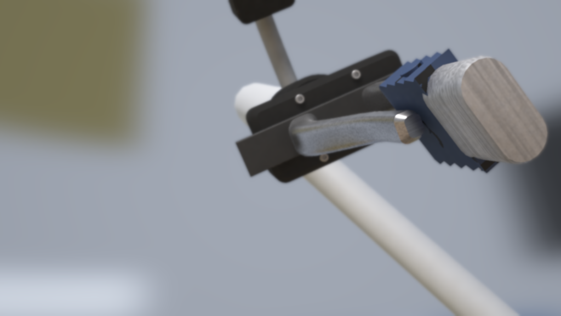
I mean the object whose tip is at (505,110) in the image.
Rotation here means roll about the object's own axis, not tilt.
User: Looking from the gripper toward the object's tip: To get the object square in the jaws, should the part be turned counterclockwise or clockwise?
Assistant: Counterclockwise
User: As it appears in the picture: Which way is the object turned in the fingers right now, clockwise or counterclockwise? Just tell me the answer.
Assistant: Counterclockwise
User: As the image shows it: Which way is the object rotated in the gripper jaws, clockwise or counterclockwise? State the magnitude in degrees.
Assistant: Counterclockwise, 16.9°
